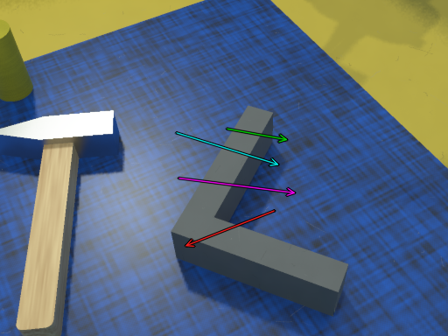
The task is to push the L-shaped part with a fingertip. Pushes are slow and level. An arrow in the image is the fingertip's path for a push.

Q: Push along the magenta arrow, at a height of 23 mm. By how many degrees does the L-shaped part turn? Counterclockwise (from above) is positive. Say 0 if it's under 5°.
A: -42
